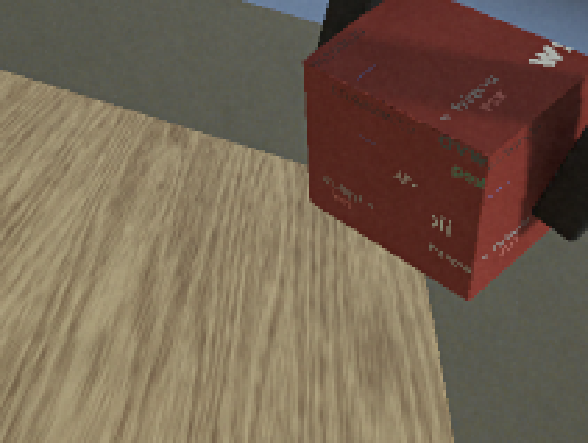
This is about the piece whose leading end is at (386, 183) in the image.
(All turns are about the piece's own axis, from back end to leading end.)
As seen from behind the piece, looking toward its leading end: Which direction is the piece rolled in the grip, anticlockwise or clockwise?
Clockwise
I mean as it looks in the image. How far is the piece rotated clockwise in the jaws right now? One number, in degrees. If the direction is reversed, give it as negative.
-13
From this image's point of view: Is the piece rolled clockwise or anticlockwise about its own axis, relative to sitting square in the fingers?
Anticlockwise
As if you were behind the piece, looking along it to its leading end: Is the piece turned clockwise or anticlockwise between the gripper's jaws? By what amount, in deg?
Clockwise, 13°
